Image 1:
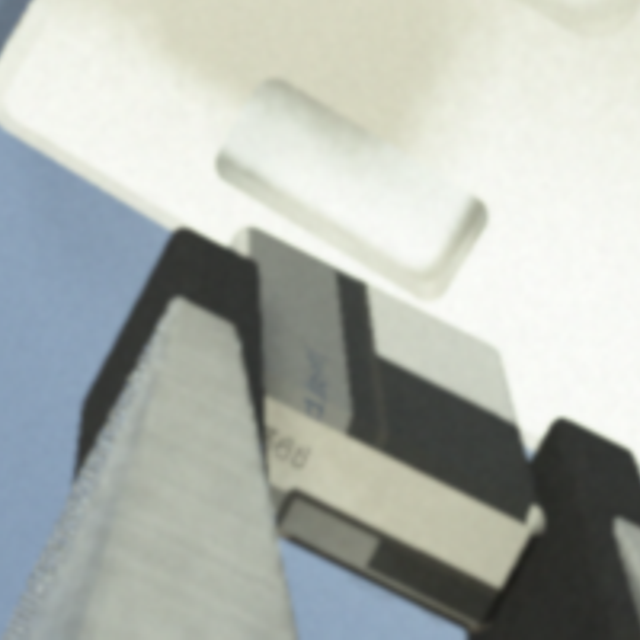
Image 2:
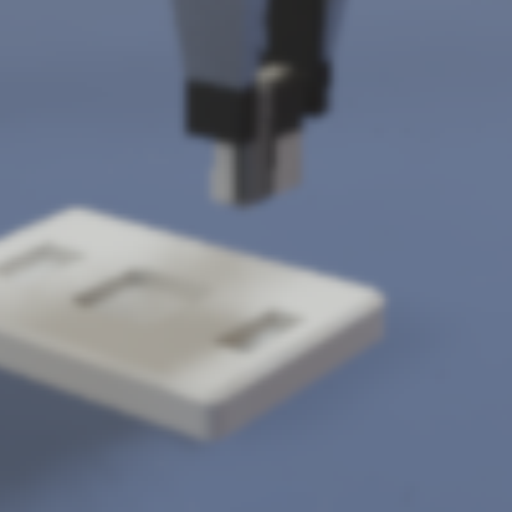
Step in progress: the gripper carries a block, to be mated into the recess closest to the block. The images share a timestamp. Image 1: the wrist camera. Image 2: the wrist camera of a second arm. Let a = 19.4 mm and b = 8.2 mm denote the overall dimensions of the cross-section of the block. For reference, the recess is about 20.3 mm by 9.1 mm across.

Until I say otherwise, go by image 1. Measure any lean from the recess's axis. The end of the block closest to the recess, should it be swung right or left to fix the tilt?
It should be swung right.

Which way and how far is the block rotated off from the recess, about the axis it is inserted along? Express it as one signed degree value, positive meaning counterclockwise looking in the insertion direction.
+3.4°

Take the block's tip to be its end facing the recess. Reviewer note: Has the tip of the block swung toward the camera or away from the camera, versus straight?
The tip has swung 2.3° toward the camera.
